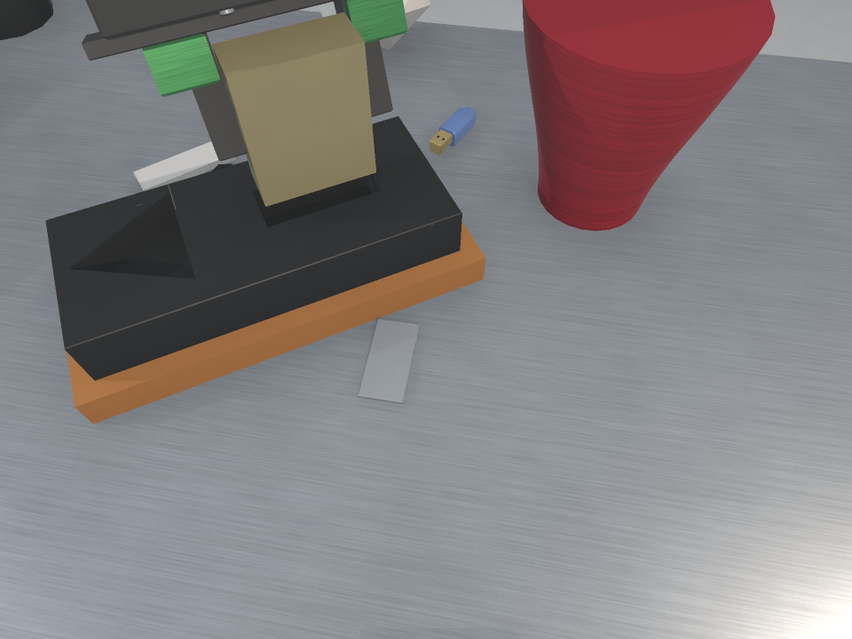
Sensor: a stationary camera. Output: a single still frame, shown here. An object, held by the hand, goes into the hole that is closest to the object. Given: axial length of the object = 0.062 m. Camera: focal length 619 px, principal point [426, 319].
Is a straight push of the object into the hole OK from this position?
Yes. It's lined up and straight, so guide it straight in.
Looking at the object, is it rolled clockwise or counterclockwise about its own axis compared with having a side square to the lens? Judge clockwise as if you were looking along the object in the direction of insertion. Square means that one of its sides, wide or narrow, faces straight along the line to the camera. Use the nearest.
counterclockwise
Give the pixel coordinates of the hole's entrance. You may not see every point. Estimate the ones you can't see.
[316, 190]
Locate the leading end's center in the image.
[314, 173]
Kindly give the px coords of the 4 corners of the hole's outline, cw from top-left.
[252, 191], [362, 157], [381, 190], [267, 227]
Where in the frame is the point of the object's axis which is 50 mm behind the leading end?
[294, 73]
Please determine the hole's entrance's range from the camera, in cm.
29.2 cm
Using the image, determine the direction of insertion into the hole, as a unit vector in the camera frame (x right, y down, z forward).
[0.01, 0.55, 0.83]
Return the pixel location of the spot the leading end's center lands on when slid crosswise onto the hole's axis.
[313, 174]
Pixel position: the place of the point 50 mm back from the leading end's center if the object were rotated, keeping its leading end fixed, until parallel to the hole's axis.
[293, 73]
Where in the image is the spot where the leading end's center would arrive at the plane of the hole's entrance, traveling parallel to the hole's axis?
[317, 190]
